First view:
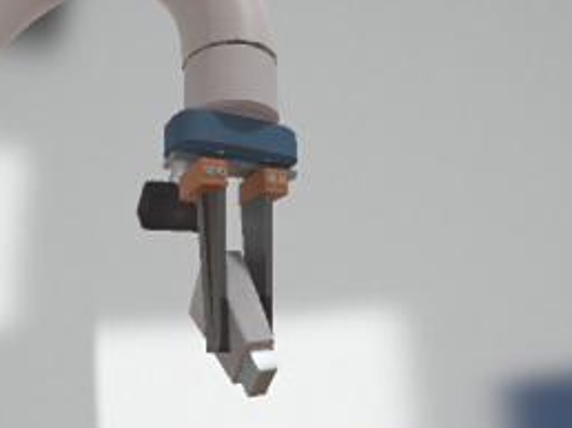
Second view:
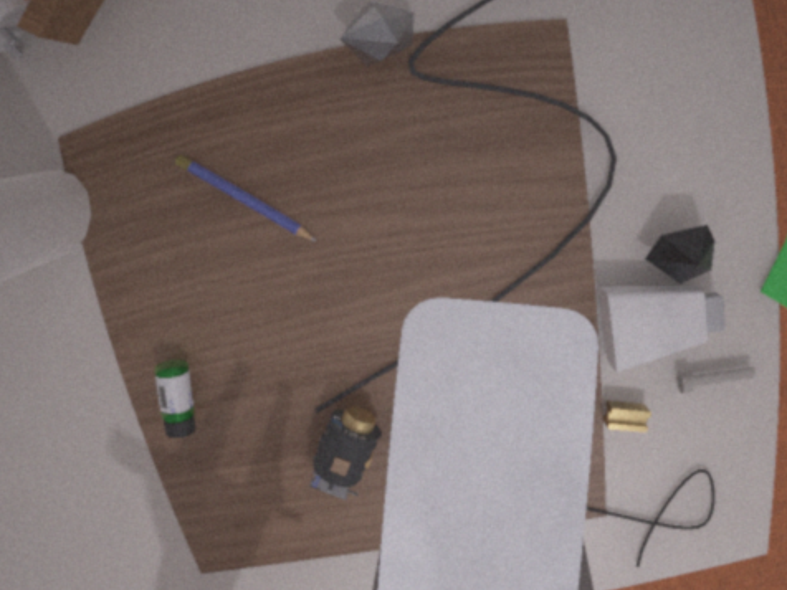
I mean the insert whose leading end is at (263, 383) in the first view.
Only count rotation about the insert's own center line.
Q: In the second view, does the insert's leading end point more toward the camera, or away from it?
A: Away

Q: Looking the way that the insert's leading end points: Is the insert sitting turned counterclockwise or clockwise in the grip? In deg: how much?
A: Clockwise, 5.5°
